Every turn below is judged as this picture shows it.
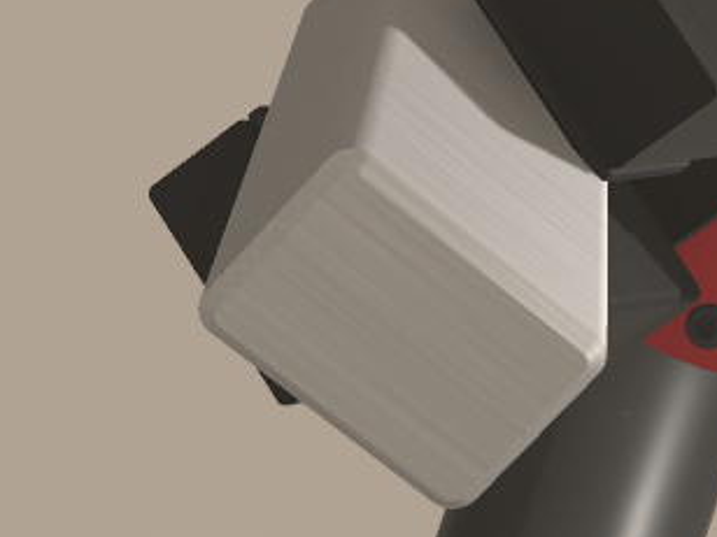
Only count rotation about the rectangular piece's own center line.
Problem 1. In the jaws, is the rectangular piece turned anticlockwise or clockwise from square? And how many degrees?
9.9° anticlockwise
